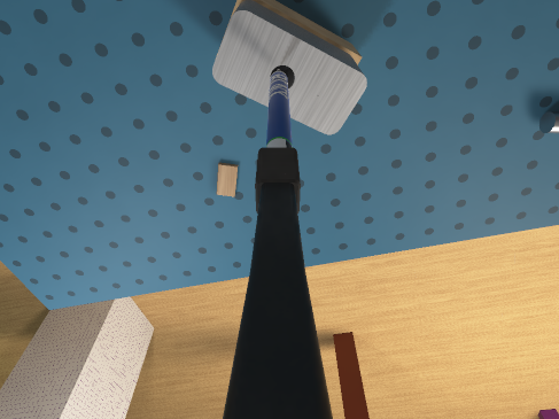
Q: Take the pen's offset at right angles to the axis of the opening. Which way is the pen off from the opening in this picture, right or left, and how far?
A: Left, 1.9 mm
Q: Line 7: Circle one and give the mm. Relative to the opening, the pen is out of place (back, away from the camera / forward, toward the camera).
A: Forward, toward the camera, 4.8 mm
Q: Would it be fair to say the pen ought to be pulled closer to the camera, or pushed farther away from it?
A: pushed
